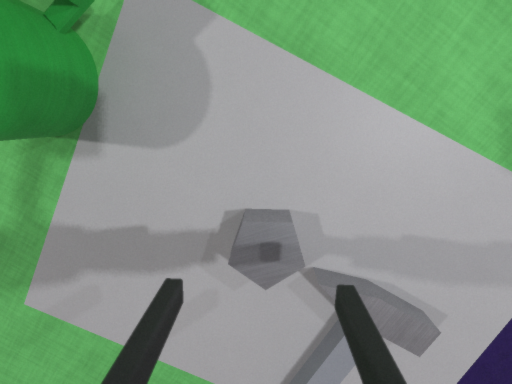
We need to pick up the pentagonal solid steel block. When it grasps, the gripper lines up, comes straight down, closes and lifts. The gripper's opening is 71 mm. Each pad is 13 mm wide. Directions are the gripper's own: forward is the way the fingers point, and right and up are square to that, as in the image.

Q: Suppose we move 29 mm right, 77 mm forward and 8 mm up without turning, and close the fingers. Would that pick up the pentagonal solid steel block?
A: No.
